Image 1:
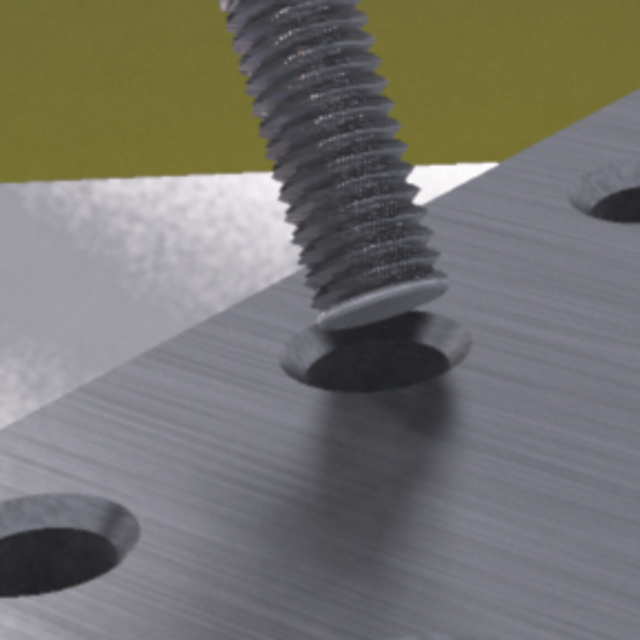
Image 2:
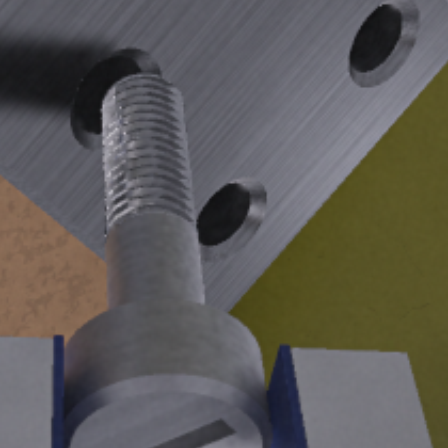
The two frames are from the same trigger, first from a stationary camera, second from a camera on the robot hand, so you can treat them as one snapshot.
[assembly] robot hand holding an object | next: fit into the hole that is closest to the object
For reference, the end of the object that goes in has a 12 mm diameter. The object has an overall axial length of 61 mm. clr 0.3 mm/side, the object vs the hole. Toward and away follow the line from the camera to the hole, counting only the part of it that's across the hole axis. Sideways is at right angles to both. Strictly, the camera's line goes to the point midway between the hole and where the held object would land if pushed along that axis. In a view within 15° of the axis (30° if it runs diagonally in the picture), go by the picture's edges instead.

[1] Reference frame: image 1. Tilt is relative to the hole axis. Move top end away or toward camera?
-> toward

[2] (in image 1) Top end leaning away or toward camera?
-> away

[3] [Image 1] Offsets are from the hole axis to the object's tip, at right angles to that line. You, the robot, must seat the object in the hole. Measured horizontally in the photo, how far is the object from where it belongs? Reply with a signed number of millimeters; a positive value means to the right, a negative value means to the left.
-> +1.1 mm

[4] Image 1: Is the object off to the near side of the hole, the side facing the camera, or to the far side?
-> near

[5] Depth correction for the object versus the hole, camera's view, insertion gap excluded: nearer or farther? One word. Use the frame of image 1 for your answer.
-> farther

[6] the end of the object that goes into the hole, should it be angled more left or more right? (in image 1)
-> left

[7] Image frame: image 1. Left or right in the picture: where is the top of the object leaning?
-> Left
